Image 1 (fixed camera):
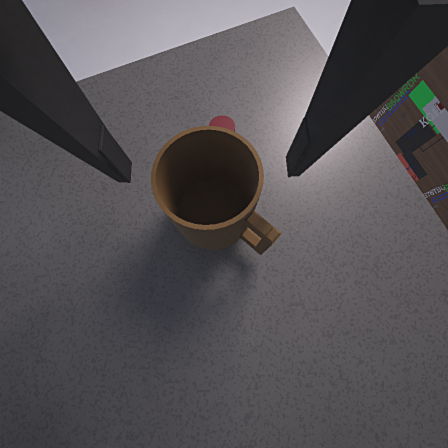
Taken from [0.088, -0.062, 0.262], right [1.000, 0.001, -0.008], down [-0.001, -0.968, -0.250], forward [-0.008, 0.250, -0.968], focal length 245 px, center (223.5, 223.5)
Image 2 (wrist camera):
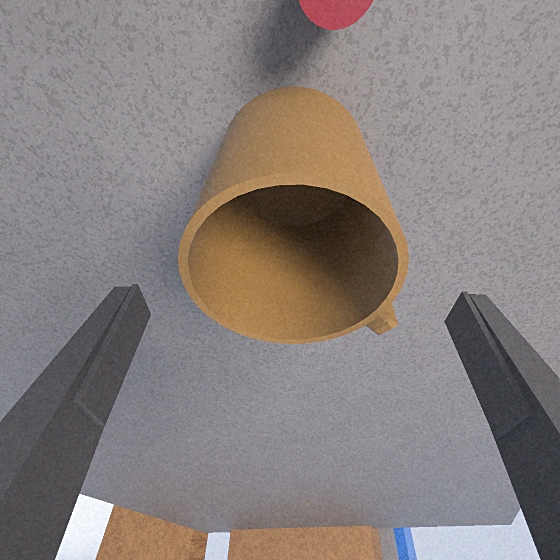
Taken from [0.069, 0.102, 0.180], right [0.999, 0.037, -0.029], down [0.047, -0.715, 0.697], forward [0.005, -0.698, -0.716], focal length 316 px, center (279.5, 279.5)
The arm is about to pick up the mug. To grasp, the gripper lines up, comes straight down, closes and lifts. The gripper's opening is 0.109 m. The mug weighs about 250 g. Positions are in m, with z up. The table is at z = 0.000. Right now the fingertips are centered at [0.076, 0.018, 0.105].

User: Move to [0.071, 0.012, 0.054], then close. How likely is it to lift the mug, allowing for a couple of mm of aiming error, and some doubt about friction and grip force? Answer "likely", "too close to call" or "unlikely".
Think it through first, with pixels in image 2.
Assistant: Open fingertips: [174, 228] and [399, 232]
Their height above the table: 0.054 m
Way in: clear.
The fingers overlap it by 0.041 m from their tips.
Width at the pads: 0.083 m
Once gripped, the pads press on it head-on.
Weight: about 250 g
Center of mass: [300, 210], 0.004 m horizontally from the middle of where it's gripped
The pads can hold that.
Answer: likely
